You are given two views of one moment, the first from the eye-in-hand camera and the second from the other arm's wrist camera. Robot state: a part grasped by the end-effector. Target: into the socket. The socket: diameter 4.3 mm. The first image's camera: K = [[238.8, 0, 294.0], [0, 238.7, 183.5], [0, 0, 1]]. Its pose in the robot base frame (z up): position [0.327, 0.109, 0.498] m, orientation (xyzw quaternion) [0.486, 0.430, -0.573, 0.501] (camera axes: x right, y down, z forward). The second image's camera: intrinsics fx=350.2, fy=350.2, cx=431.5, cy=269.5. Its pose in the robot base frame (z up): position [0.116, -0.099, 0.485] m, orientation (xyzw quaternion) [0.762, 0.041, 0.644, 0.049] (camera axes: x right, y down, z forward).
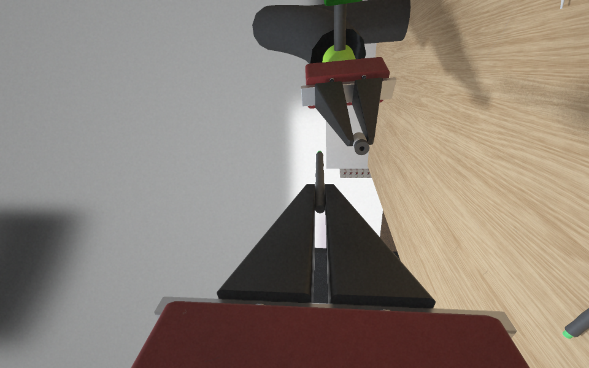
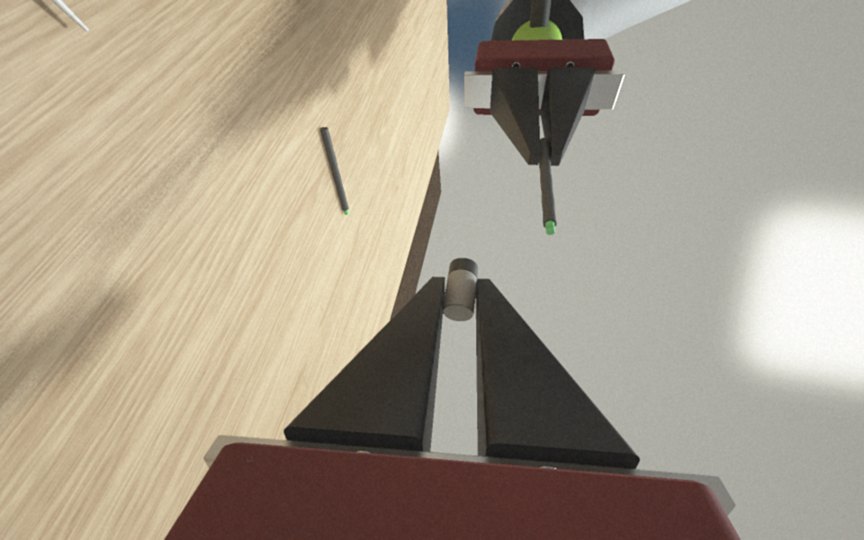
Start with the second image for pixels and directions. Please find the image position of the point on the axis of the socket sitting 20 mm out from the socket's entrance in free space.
(467, 234)

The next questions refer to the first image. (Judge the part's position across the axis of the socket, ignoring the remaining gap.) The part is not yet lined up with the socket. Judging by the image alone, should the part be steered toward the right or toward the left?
Toward the right

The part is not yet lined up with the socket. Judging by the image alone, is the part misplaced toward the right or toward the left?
Toward the left

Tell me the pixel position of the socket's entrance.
(362, 148)

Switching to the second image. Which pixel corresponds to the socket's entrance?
(463, 267)

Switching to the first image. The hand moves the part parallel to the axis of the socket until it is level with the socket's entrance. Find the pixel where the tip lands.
(319, 143)

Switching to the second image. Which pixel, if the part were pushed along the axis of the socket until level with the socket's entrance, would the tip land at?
(553, 264)

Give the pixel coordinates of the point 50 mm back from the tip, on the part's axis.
(544, 166)

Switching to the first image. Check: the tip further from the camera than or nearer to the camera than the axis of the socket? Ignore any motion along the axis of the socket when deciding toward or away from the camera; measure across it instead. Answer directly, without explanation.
nearer

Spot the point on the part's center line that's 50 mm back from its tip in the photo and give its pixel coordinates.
(319, 186)

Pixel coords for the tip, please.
(319, 152)

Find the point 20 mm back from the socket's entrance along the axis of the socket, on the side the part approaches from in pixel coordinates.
(365, 158)

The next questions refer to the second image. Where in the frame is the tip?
(550, 232)

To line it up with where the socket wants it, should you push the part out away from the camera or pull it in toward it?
Push out

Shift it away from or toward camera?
Away
